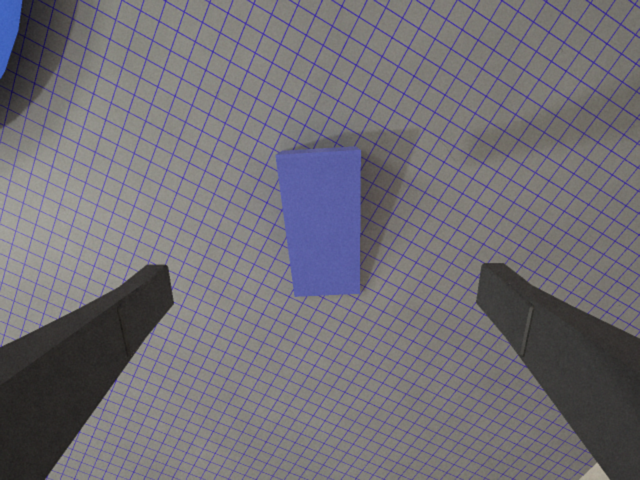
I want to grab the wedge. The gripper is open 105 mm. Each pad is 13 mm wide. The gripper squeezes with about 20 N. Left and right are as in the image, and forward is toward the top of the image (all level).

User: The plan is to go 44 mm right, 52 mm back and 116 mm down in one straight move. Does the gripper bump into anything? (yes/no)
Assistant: yes
